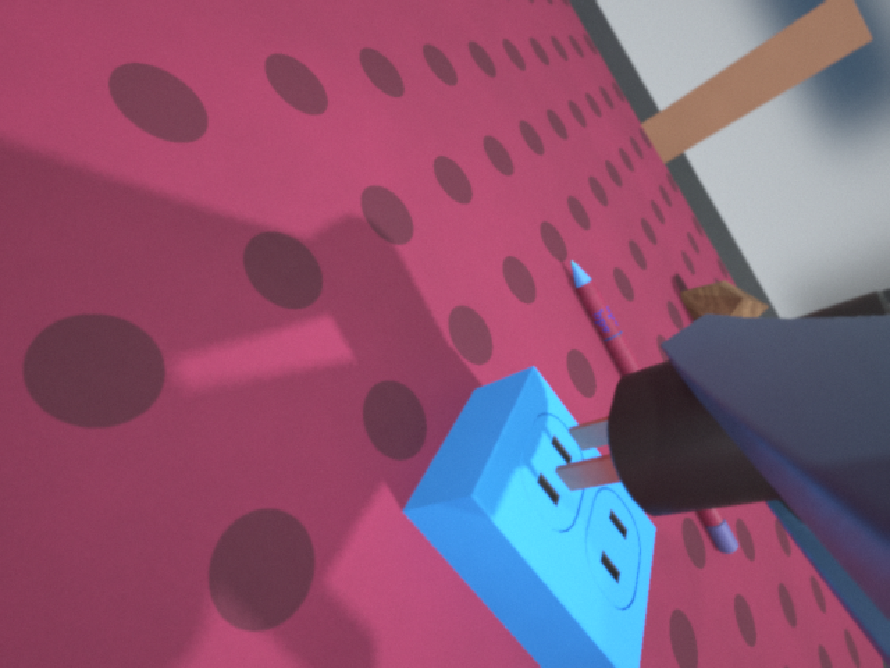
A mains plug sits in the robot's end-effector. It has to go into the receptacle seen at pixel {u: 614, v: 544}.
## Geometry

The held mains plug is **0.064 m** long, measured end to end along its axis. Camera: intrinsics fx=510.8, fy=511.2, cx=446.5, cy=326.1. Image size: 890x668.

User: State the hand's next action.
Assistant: Shift the mains plug 20.6 mm toward the bottom of the picture and 21.4 mm away from the viewer. Then push it straight in.

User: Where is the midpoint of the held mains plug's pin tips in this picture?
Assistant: [568, 458]

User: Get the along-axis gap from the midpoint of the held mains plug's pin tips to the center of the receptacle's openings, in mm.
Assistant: 6.2

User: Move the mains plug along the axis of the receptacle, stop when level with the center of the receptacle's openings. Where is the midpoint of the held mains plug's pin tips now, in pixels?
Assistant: [546, 464]
